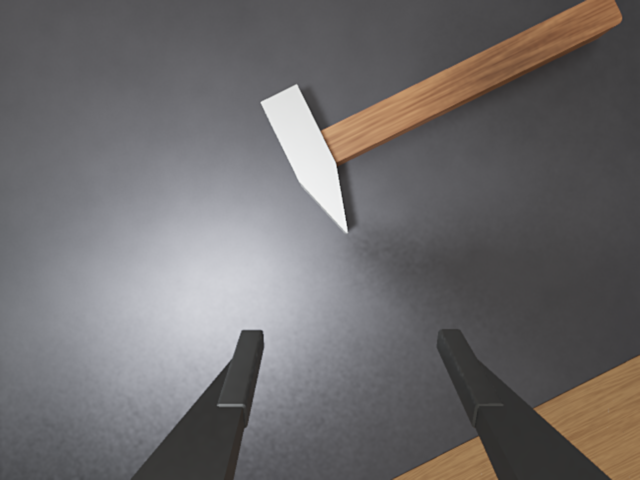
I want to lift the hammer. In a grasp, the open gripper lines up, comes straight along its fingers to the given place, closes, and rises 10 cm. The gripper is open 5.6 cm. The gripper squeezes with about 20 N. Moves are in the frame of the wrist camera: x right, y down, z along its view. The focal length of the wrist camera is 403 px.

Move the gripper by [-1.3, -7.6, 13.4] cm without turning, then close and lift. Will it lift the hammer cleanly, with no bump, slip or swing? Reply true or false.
true

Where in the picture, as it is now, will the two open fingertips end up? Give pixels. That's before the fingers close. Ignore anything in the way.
[272, 173] and [357, 173]

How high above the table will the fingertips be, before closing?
0.5 cm

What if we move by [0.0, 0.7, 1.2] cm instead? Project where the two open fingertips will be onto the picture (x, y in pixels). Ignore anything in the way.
[268, 349] and [427, 349]

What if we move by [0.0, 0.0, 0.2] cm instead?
[265, 337] and [434, 337]

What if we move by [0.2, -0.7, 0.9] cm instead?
[274, 311] and [435, 311]

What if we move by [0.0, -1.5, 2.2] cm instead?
[272, 285] and [420, 285]

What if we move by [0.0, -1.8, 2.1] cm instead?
[271, 276] and [420, 276]

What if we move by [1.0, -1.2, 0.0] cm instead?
[294, 302] and [467, 301]

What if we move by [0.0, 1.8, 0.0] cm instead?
[264, 395] and [436, 395]
